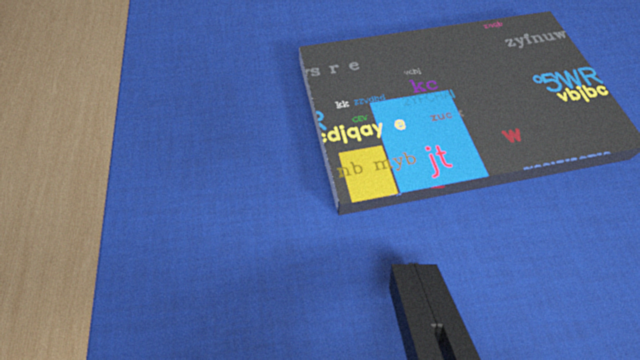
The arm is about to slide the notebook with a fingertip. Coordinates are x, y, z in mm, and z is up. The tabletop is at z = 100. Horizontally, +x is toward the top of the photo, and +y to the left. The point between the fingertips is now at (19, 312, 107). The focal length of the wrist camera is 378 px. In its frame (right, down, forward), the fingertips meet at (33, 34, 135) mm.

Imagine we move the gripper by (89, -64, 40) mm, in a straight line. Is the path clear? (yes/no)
yes

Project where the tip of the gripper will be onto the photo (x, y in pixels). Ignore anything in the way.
(575, 12)

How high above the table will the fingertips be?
46 mm

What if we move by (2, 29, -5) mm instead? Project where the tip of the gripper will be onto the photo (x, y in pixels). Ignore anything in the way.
(329, 271)

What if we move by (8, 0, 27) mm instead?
(428, 225)
